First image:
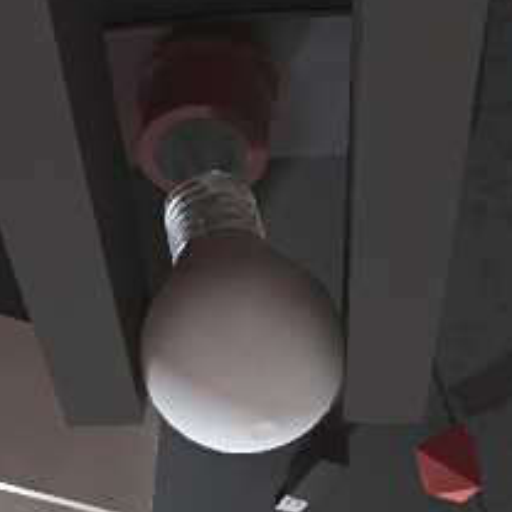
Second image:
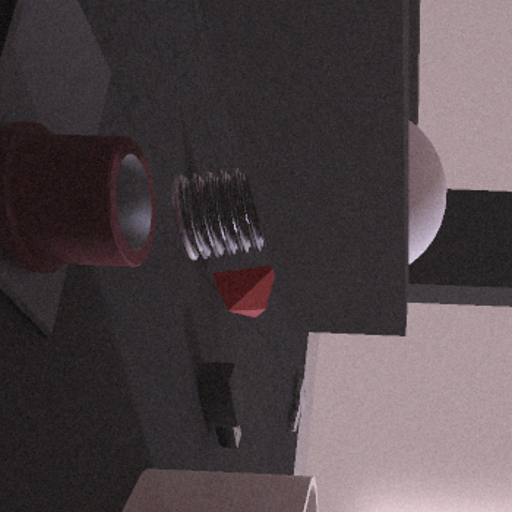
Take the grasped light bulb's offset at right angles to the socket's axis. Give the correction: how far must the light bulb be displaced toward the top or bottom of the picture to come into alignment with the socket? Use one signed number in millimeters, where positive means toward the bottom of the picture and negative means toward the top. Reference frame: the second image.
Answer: -2.7 mm
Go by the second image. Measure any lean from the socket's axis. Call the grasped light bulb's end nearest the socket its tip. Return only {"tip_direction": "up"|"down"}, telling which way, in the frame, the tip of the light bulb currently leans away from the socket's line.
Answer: {"tip_direction": "down"}
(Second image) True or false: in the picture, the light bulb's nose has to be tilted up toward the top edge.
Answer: True
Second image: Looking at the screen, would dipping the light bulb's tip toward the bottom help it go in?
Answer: No
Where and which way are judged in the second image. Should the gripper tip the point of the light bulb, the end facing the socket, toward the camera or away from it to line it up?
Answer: Away from it
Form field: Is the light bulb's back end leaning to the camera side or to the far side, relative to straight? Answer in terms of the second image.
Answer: The back end leans 7.4° to the far side.
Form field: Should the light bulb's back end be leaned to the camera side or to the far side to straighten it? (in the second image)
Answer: The back end should be leaned 7.4° to the camera side.
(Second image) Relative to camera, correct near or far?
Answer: Near
